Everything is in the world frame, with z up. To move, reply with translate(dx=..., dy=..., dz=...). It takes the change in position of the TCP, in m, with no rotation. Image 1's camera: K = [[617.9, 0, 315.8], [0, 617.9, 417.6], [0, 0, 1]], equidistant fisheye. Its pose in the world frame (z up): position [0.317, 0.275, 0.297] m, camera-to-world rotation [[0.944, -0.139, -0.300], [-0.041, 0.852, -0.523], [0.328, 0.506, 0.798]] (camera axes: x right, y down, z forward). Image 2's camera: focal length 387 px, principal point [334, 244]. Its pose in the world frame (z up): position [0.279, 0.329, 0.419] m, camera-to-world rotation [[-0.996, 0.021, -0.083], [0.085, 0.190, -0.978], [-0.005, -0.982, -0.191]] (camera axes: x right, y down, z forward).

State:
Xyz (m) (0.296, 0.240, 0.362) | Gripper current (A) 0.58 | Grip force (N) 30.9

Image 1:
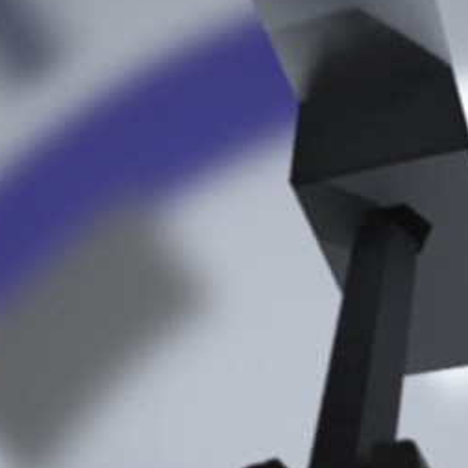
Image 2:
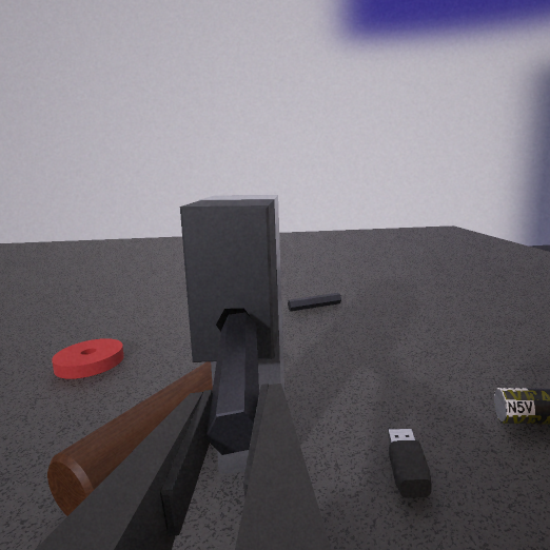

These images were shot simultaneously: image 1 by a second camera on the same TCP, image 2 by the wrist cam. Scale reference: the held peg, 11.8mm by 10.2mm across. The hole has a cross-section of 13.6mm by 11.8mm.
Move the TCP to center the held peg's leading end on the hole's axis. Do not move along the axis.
translate(dx=0.002, dy=0.000, dz=0.000)

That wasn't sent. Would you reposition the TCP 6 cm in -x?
translate(dx=-0.060, dy=0.000, dz=0.000)
